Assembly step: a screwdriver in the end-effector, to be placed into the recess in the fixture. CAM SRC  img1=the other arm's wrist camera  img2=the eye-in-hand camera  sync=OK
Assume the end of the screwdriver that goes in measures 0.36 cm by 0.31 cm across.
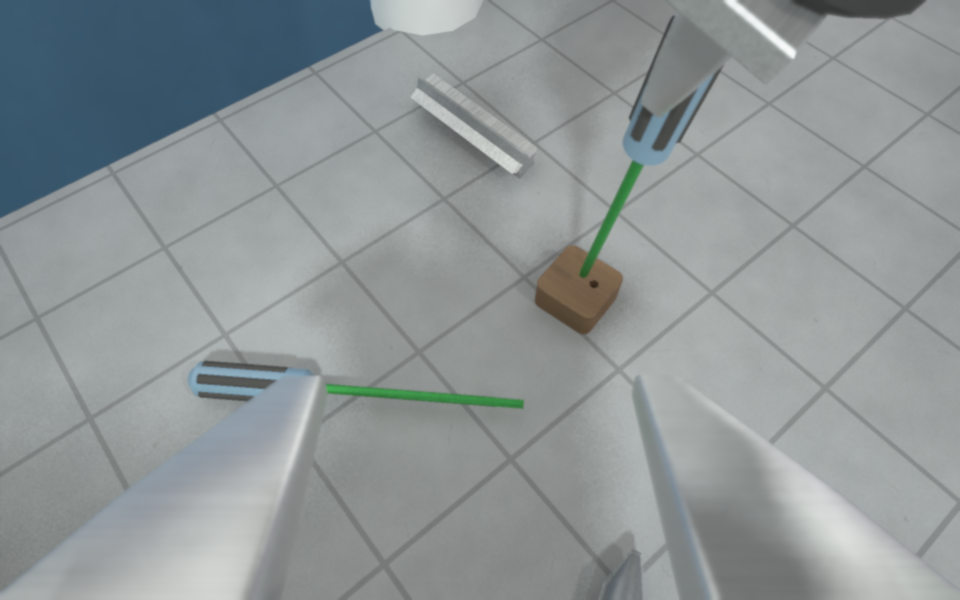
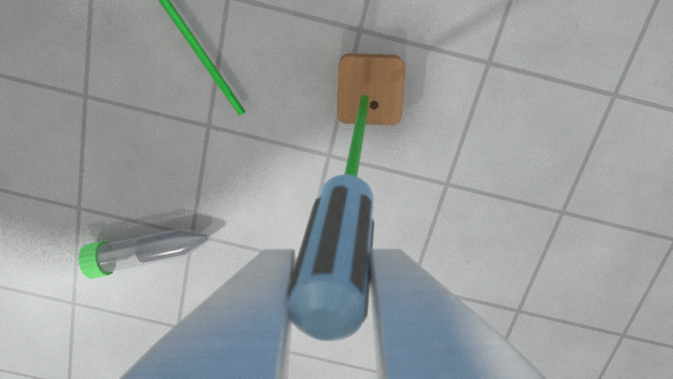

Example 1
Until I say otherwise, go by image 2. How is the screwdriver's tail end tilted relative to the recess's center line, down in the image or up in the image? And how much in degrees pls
down, 7°
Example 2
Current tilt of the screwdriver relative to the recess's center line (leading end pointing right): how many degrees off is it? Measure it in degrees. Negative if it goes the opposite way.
4
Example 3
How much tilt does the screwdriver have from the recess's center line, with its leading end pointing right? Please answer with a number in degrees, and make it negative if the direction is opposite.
4
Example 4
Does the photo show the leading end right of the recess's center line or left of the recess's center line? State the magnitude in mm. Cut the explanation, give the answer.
left, 3.8 mm
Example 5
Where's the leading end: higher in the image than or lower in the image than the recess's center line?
higher
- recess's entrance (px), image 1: (594, 284)
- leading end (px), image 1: (583, 274)
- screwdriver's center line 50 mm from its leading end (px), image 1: (618, 203)
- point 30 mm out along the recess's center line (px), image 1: (607, 237)
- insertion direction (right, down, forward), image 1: [0.00, 0.52, 0.86]
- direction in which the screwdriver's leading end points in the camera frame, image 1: [-0.06, 0.39, 0.92]
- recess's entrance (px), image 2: (374, 105)
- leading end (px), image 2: (364, 98)
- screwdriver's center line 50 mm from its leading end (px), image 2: (355, 151)
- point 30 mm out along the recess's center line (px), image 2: (377, 121)
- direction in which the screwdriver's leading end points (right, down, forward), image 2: [0.11, -0.47, 0.88]
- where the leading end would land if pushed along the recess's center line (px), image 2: (364, 95)
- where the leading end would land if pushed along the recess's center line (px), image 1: (580, 285)
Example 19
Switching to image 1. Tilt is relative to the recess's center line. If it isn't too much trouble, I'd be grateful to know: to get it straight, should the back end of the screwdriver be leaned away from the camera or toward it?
Away
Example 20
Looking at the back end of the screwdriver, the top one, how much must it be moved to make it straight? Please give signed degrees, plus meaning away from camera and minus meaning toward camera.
+6°
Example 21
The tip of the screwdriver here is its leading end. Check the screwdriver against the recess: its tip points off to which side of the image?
Left
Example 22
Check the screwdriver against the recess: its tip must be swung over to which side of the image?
Right
